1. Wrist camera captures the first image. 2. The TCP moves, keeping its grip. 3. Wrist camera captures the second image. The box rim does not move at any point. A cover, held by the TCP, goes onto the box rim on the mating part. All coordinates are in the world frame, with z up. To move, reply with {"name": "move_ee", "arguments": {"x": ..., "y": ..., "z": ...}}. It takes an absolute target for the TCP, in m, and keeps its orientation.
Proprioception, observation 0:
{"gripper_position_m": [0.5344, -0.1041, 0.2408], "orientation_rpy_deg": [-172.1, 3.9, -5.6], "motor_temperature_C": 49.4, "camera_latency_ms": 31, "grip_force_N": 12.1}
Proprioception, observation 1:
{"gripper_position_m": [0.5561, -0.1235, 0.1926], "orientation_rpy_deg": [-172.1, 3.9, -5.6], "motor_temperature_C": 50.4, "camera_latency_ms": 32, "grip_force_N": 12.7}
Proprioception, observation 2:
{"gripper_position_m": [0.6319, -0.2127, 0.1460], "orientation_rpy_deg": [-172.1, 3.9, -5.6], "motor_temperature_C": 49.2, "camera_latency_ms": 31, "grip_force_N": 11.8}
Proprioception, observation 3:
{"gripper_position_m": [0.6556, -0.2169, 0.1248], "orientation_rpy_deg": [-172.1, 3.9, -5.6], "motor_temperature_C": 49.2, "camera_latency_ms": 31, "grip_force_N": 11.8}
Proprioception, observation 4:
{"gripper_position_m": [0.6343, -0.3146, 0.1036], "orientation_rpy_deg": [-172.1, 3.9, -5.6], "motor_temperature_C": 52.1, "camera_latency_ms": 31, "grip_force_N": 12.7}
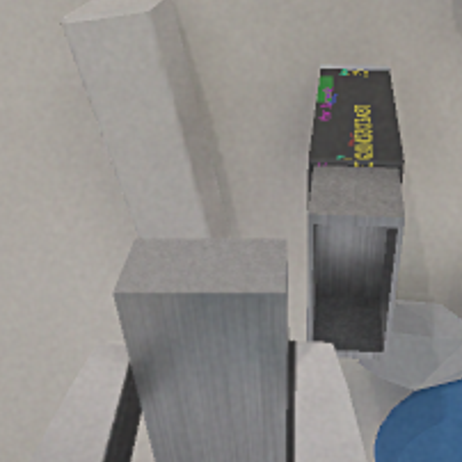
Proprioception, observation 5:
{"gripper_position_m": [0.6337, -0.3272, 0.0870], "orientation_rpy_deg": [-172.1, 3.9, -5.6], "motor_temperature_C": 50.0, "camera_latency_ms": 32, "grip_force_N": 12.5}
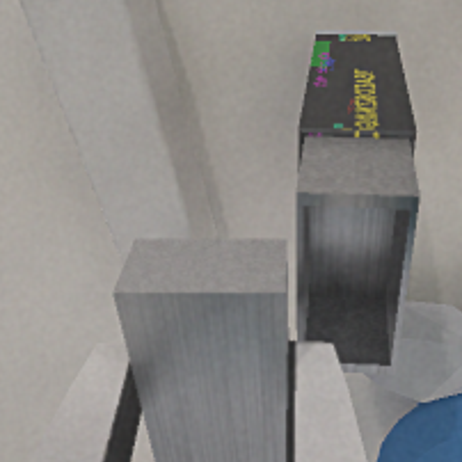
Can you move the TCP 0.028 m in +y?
{"name": "move_ee", "arguments": {"x": 0.6337, "y": -0.2992, "z": 0.0870}}
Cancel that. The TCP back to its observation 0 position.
{"name": "move_ee", "arguments": {"x": 0.5344, "y": -0.1041, "z": 0.2408}}
